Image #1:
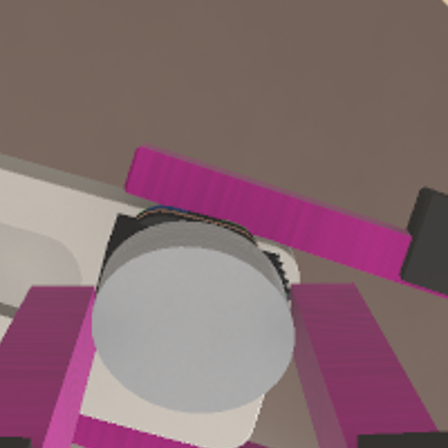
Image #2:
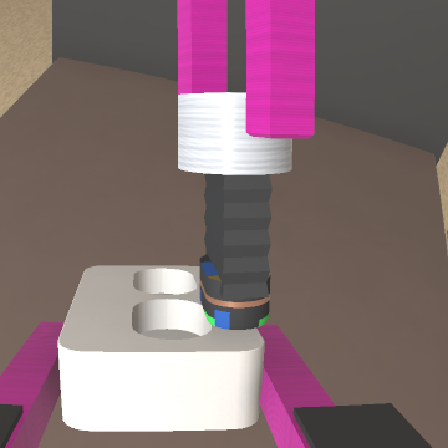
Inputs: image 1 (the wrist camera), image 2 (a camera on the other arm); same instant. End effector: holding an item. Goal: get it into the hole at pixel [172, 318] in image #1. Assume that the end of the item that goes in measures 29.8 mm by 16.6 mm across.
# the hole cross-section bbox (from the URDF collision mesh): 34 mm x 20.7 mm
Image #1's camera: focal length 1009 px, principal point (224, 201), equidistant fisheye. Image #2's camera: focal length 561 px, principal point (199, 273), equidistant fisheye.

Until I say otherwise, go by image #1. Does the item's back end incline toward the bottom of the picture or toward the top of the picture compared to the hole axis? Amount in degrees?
Down, 2.9°
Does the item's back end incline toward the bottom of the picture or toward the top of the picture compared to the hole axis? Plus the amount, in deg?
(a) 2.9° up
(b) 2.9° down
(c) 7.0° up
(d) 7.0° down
b
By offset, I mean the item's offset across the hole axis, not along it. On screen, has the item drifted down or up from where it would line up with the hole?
Up
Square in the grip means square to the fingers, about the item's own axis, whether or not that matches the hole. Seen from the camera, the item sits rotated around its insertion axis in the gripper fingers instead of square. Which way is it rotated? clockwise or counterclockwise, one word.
clockwise
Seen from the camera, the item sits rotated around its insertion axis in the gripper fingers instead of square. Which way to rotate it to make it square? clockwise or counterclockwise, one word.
counterclockwise
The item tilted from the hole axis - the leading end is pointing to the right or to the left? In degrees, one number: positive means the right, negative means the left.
-1.5
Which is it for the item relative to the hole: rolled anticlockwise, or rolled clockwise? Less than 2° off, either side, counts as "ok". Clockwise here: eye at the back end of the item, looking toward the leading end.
ok
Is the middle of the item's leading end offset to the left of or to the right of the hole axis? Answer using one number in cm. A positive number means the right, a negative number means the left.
0.47
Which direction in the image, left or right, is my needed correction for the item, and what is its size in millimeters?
Left, 4.7 mm
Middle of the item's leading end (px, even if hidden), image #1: (192, 248)
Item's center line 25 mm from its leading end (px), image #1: (192, 279)
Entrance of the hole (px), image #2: (170, 317)
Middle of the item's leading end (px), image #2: (232, 310)
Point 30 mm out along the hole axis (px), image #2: (172, 206)
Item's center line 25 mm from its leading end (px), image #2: (234, 220)
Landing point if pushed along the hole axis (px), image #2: (232, 317)
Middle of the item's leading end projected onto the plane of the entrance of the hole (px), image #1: (192, 246)
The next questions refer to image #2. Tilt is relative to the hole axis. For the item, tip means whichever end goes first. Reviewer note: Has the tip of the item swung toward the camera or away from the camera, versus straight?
The tip has swung 2.5° away from the camera.
